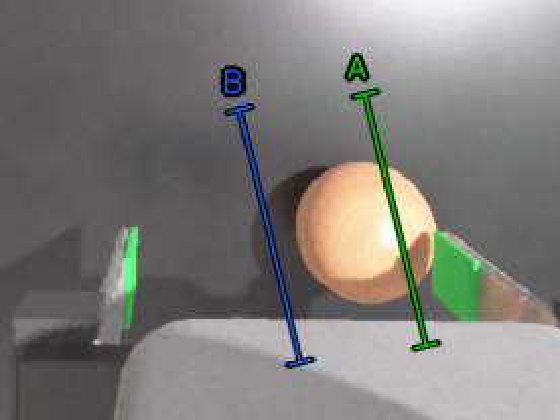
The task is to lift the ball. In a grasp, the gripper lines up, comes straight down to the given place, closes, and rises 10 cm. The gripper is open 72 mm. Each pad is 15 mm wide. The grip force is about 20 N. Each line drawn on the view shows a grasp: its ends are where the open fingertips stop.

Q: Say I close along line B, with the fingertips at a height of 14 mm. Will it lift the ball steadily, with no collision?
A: No.
